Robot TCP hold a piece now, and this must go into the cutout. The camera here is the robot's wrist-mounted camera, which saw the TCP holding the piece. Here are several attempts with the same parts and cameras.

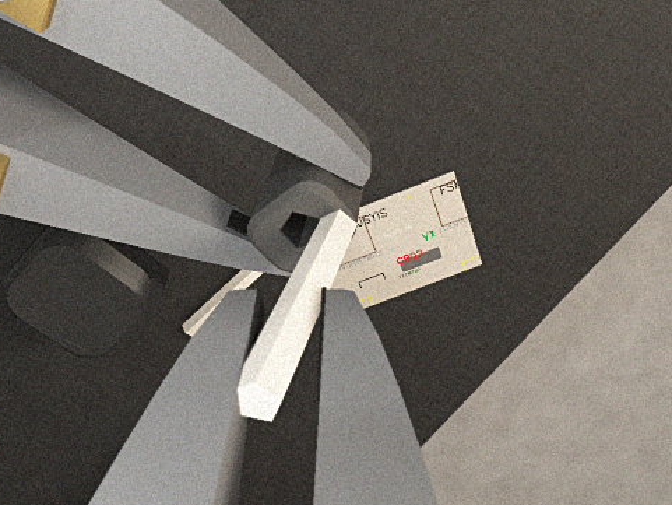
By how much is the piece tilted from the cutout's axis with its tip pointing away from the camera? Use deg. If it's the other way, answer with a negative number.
0

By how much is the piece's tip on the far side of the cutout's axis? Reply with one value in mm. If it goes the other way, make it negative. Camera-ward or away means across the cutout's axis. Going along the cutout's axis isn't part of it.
-4

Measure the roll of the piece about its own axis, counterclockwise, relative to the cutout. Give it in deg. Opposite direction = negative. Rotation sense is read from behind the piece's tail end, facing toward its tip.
-26

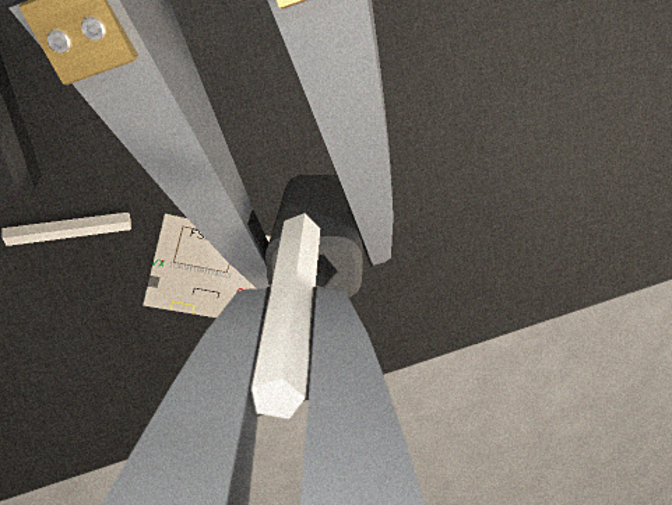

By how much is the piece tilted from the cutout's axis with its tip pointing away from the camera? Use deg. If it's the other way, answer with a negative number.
-1

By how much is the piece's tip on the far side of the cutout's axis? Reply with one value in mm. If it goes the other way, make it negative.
-17

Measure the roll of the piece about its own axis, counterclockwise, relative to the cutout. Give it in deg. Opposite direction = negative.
+5

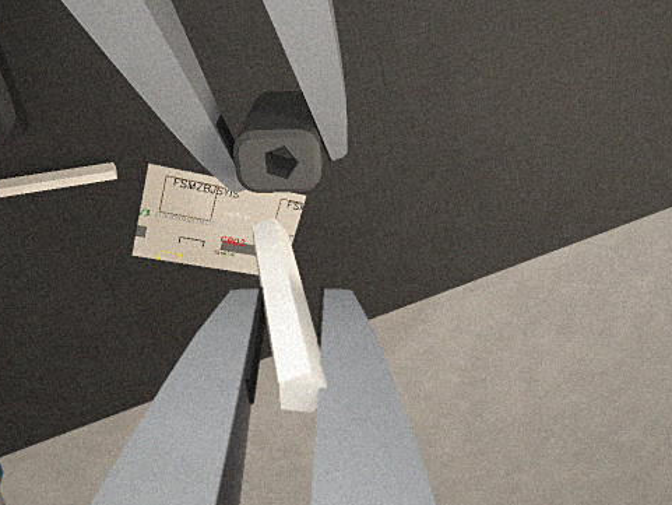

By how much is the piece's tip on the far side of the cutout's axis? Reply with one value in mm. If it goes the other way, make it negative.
0

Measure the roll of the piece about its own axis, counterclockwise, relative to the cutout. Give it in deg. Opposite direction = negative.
-2

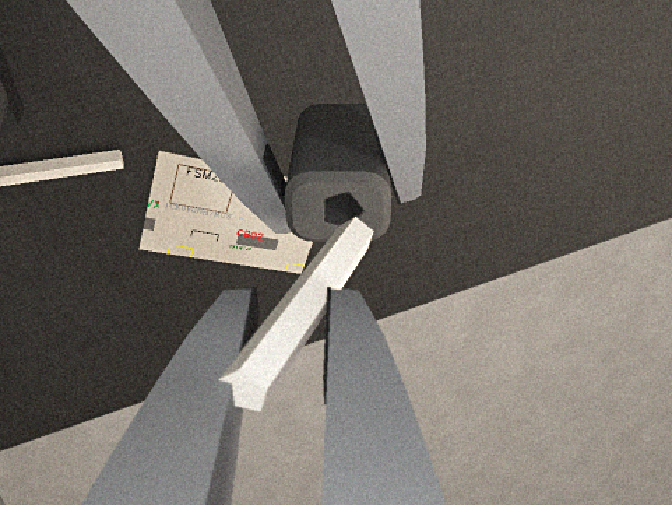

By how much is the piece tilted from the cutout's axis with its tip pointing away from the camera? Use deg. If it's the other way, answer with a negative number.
+4

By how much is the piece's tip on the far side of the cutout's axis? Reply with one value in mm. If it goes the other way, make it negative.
+2

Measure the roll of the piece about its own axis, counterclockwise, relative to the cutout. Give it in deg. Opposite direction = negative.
+20

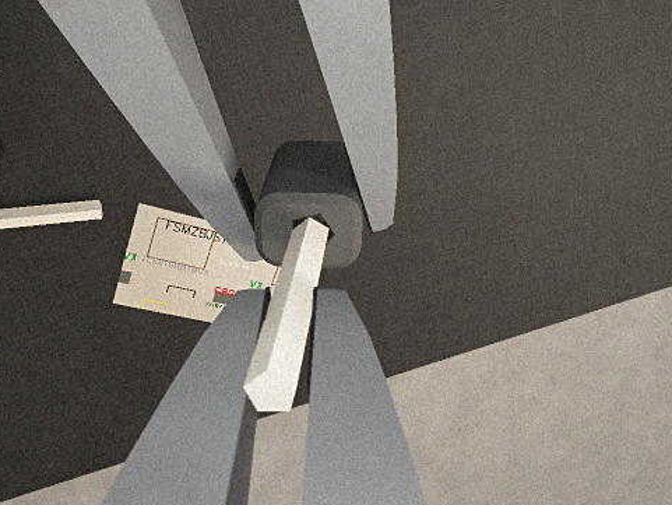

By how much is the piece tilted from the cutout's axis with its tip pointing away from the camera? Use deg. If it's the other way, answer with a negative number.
-2

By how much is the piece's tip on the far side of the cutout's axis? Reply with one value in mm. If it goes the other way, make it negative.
0

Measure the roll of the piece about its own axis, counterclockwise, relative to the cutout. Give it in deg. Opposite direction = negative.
+24

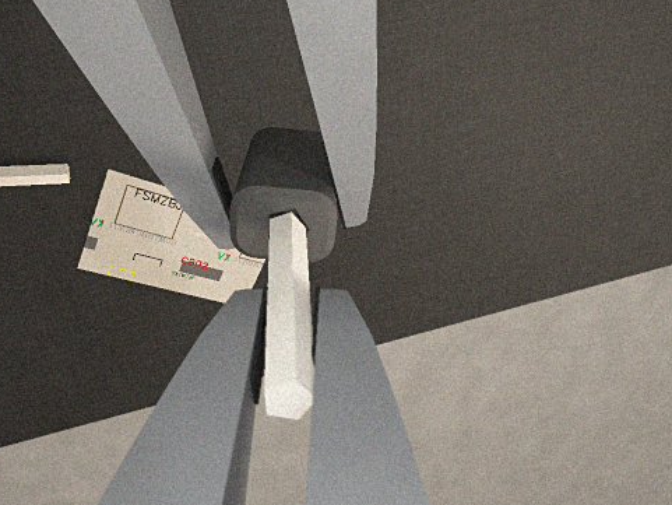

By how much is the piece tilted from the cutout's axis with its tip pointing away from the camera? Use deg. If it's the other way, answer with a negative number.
-1

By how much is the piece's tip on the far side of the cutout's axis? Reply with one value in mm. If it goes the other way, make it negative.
-2

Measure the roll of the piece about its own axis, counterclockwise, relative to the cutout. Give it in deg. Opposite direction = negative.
+6

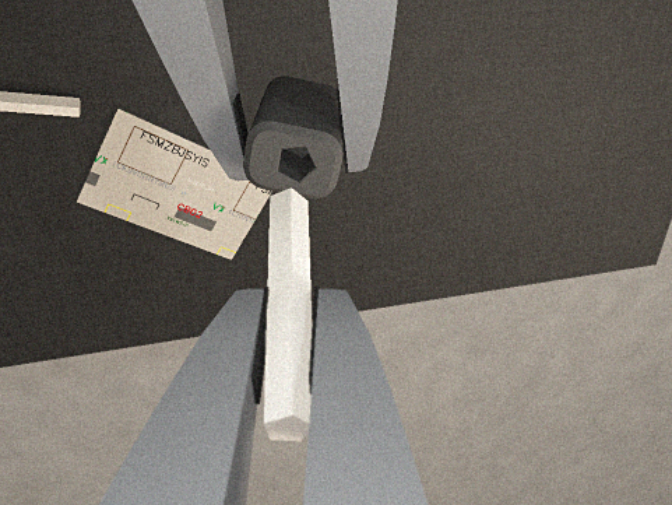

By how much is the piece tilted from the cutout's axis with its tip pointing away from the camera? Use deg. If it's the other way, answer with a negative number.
-14

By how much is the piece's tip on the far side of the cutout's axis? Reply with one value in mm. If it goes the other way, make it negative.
-2

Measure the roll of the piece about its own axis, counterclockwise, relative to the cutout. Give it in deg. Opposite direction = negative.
+18

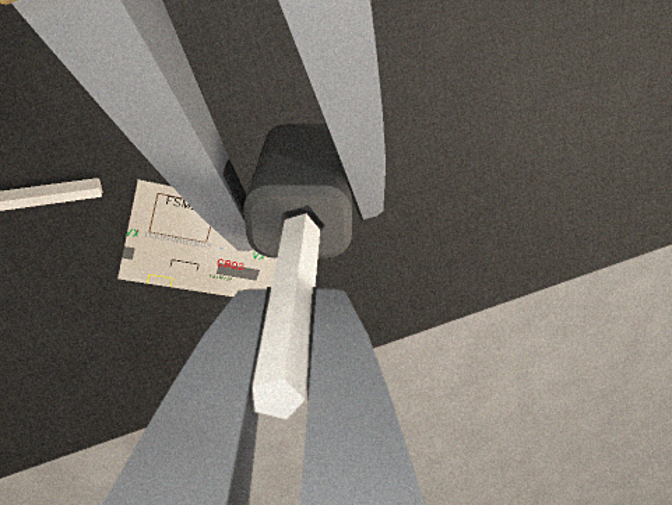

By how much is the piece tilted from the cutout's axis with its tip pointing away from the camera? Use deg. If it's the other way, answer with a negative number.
0

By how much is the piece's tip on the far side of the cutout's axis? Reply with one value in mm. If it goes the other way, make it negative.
0

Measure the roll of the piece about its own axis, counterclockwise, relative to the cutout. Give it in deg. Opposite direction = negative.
0
